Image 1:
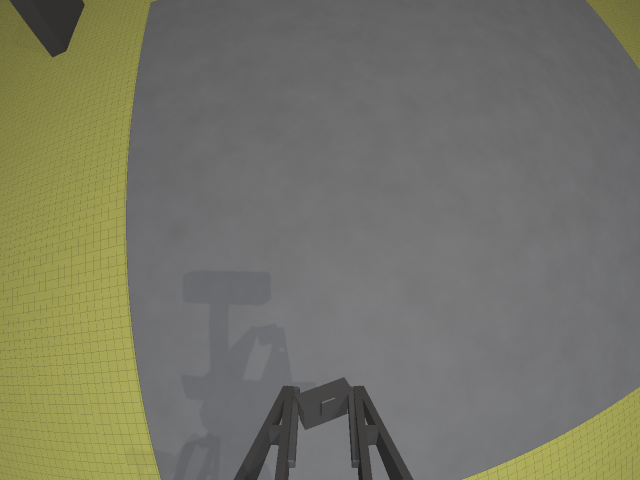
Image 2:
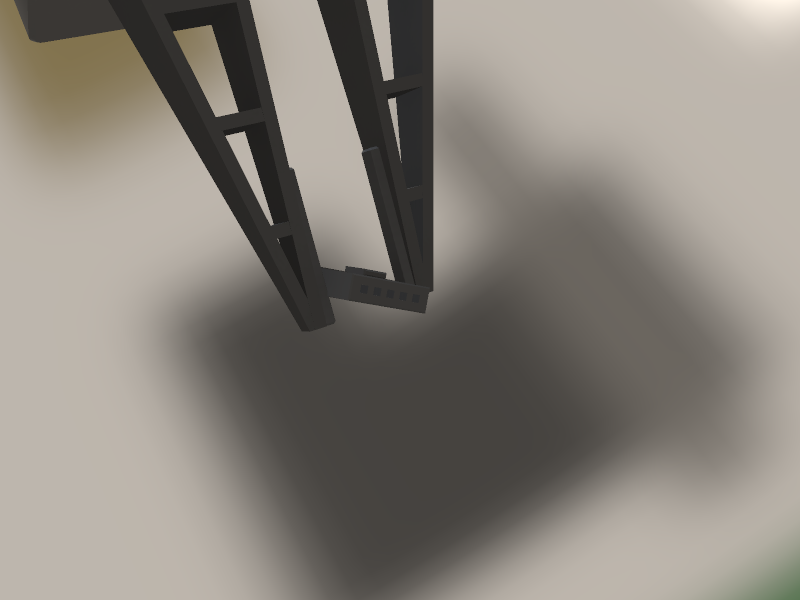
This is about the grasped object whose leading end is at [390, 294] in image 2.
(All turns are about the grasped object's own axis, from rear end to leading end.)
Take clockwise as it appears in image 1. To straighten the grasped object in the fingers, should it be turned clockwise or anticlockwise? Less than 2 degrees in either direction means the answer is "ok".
Clockwise
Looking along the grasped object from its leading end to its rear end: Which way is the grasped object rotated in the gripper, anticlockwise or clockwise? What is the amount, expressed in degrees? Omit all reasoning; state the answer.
Clockwise, 25 degrees
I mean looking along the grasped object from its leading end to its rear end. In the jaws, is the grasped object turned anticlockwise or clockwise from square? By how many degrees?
Clockwise, 25 degrees
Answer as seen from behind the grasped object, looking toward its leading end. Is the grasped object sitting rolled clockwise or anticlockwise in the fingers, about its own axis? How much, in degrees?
Anticlockwise, 25 degrees
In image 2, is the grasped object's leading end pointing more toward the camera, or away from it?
Toward
